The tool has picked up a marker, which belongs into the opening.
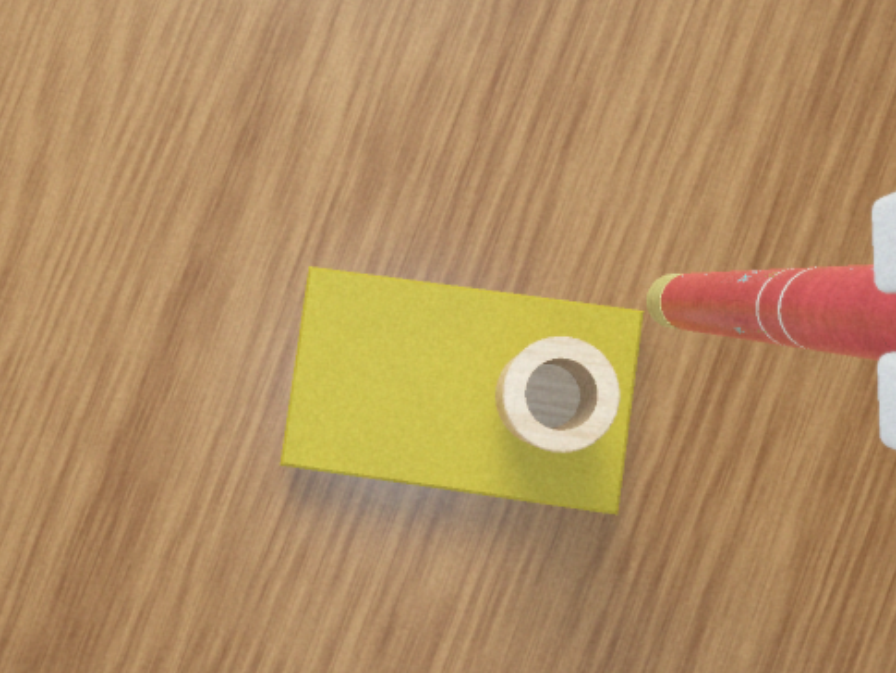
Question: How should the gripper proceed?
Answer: Tilt the marker's rear end 2° to the left and 7° toward the top of the picture, pivoting on its leading end. Move the marker 22.8 mm to the left and 19.8 mm toward the bottom of the picture. Then push it straight in.
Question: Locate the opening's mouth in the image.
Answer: [561, 394]
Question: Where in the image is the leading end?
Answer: [672, 300]
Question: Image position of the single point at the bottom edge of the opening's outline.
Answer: [561, 430]
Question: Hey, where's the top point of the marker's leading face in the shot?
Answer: [672, 278]
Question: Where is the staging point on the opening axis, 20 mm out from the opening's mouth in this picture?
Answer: [572, 392]
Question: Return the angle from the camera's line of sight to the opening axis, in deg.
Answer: 6°
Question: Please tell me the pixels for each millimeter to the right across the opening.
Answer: 4.5
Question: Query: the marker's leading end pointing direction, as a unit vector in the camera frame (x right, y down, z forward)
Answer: [0.02, -0.05, 1.00]
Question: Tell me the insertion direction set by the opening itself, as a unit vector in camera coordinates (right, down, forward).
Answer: [0.06, 0.07, 1.00]
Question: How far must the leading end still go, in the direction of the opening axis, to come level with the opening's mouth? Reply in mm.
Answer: Unclear when looking along the axis: probably 0 to 15 mm. A look from the side would settle it.
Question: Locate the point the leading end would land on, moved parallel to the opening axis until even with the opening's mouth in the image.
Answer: [663, 304]
